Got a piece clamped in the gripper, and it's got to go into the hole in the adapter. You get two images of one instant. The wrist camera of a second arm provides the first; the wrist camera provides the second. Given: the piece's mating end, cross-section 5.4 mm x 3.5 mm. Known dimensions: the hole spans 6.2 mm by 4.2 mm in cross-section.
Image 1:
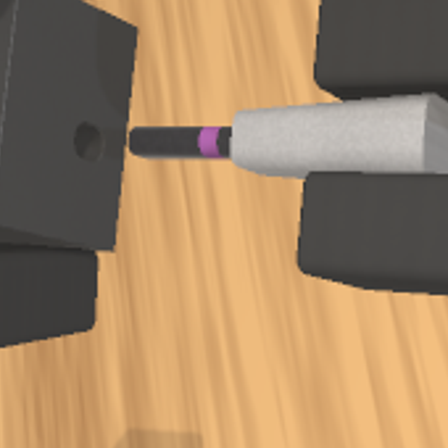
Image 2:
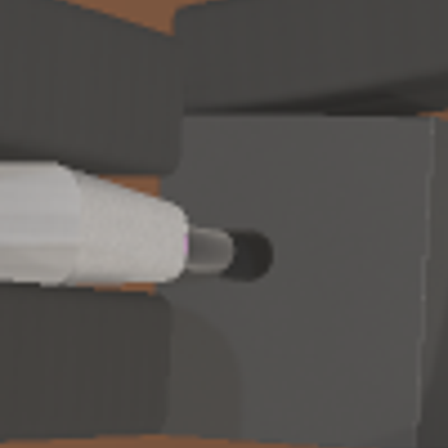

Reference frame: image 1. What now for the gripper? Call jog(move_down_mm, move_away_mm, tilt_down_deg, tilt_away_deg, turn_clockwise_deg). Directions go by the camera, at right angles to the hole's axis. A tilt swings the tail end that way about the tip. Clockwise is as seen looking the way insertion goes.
jog(0.0, 0.0, 0, 0, 0)
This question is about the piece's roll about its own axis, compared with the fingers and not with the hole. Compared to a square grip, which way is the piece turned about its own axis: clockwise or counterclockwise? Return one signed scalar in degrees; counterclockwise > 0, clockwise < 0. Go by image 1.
0
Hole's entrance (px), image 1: [89, 142]
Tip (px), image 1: [139, 142]
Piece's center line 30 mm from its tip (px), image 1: [380, 144]
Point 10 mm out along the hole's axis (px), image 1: [160, 142]
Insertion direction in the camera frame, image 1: [-0.82, -0.02, 0.58]
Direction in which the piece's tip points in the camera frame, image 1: [-0.82, -0.02, 0.58]
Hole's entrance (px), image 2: [239, 254]
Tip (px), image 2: [206, 250]
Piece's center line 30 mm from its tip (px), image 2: [42, 229]
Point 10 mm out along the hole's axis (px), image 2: [192, 248]
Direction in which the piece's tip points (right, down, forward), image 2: [0.43, 0.01, 0.90]
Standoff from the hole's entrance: 7 mm
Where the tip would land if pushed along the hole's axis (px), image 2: [239, 254]
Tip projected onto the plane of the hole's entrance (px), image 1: [89, 142]
